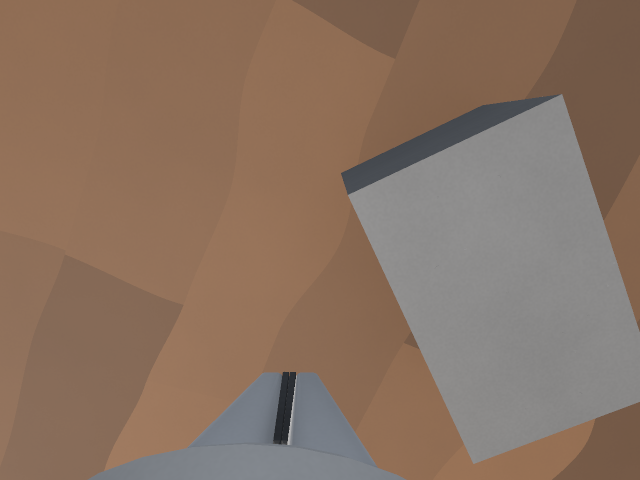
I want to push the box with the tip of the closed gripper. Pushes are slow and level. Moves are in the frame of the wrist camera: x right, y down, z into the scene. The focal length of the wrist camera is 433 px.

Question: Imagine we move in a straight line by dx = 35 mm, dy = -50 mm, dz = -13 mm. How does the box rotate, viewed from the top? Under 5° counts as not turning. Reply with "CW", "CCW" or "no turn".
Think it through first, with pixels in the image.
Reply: The push goes from (289, 383) to (428, 197).
In the image, it goes mostly up.
The center of mass is at (478, 268). Projected to the push's height, it's at (499, 288).
The push's line passes left of the center of mass.
Pushing up, left of the center of mass, turns it clockwise.
Answer: CW

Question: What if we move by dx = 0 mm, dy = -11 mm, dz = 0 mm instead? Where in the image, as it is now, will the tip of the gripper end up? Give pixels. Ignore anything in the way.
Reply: (289, 344)

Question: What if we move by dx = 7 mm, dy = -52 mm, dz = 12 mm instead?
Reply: (316, 198)

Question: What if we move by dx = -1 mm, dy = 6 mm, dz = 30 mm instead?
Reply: (293, 372)
